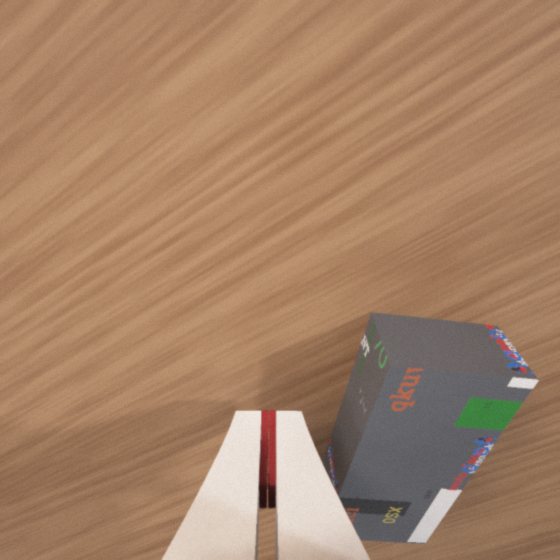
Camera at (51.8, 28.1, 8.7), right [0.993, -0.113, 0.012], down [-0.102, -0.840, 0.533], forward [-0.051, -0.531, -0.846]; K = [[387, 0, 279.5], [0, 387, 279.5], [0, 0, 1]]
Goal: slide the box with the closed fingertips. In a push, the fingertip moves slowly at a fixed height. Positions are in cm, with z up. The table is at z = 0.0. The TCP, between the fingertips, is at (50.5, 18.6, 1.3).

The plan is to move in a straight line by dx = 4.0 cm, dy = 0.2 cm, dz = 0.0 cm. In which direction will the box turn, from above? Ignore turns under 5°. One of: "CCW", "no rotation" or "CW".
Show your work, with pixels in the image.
The push goes from (268, 422) to (406, 406).
In the image, it goes mostly right.
The center of mass is at (401, 441). Projected to the push's height, it's at (403, 449).
The push's line passes above the center of mass.
Pushing right, above the center of mass, turns it clockwise.
Answer: CW

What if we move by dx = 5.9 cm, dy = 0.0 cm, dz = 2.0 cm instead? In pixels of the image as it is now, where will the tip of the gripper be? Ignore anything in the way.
(509, 471)

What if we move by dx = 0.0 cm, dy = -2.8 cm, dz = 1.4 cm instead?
(280, 520)

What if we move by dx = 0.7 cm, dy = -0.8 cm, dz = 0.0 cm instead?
(294, 437)

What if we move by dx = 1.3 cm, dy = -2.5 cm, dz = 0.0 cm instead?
(317, 469)
